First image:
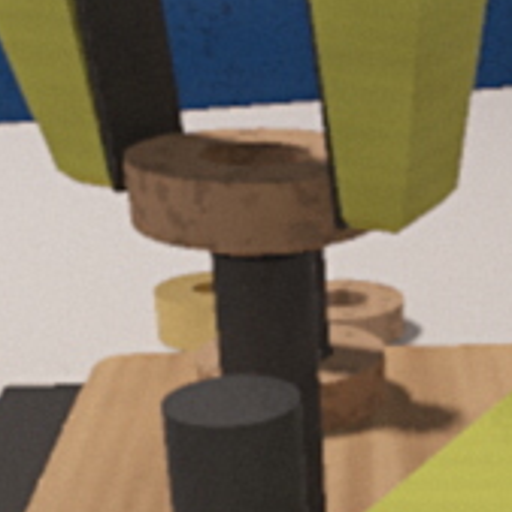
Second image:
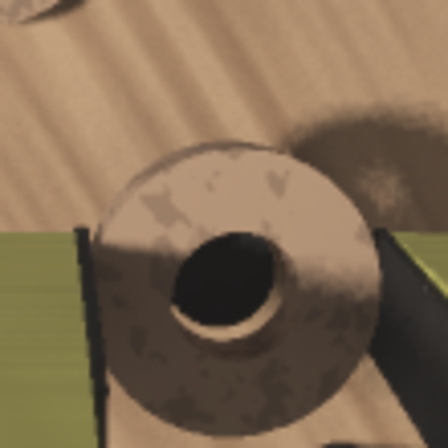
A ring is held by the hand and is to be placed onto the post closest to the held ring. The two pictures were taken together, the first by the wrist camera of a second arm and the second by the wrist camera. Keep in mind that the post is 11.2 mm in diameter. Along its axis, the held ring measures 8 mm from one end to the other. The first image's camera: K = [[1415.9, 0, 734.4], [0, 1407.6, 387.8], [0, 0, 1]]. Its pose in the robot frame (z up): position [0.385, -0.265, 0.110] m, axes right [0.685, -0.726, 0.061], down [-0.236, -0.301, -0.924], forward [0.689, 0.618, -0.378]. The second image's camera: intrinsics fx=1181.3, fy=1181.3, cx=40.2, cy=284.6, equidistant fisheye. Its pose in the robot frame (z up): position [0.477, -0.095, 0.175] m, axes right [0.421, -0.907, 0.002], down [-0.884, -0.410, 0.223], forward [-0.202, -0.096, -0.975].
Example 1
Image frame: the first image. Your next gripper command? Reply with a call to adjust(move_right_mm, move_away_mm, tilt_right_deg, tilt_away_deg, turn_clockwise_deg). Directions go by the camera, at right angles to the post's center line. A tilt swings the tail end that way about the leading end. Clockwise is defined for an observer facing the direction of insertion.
adjust(-0.1, -0.1, 0, 0, 0)
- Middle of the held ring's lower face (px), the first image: x=260, y=219
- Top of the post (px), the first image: x=261, y=247
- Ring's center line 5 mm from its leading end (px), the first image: x=257, y=176
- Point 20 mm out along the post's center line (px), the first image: x=249, y=69
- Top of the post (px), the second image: x=220, y=273
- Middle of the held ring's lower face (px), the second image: x=225, y=279
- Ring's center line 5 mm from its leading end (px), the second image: x=233, y=291
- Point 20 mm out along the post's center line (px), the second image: x=255, y=325
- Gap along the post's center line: 3.2 mm
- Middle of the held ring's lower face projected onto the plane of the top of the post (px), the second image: x=220, y=272
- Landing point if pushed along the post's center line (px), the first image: x=262, y=246
